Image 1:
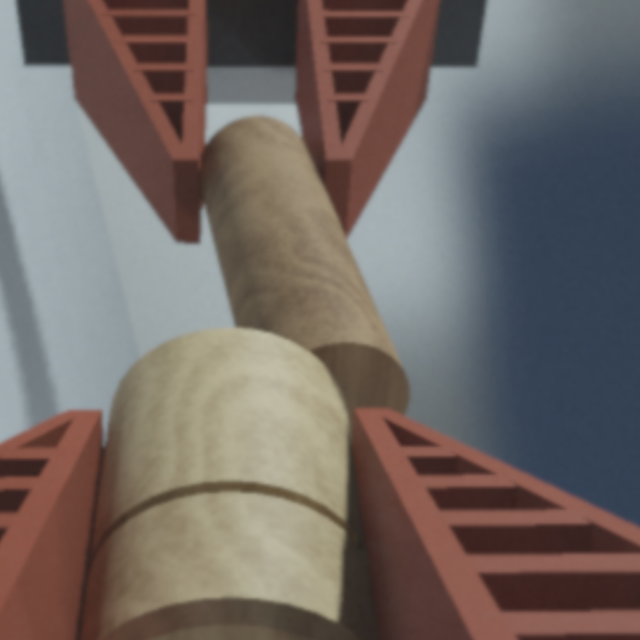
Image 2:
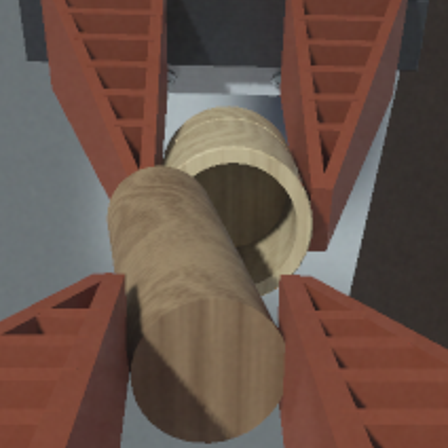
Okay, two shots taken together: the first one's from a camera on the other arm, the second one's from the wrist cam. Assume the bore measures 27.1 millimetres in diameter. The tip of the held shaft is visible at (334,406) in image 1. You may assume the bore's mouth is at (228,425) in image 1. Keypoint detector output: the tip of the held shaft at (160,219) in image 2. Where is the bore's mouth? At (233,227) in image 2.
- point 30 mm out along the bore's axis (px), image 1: (228,308)
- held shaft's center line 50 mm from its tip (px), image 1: (275,232)
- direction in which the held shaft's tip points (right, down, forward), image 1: [0.15, 0.68, -0.72]
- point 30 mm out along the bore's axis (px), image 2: (237,275)
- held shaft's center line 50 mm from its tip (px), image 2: (189,308)
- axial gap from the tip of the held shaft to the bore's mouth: 1.6 mm
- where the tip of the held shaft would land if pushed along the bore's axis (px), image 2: (161,216)
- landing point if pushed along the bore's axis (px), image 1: (335,413)

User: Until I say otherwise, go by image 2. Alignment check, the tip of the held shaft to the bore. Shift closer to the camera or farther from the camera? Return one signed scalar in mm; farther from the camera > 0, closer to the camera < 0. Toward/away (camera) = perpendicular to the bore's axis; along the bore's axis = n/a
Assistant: 1.7

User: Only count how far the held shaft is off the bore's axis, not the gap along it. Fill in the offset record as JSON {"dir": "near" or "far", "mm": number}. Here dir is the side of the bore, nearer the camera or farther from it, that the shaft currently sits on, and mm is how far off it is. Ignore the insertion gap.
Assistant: {"dir": "near", "mm": 1.7}

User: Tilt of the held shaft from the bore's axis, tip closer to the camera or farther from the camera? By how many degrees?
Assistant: 0°

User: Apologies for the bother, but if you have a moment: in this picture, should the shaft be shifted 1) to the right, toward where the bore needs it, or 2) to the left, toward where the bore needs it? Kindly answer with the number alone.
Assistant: 1

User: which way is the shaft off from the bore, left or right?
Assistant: left
